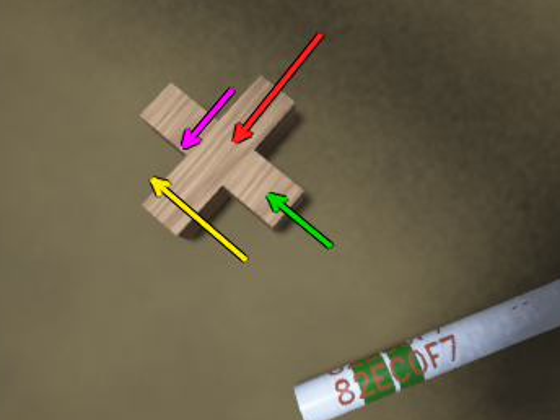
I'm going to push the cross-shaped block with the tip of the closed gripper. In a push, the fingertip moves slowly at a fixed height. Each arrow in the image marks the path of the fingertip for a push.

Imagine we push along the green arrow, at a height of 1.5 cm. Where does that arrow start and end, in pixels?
From (330, 245) to (270, 196)

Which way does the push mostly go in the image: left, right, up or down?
left

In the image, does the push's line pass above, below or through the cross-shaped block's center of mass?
Through it

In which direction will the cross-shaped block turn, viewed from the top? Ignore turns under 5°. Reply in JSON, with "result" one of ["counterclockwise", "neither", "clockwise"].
{"result": "neither"}
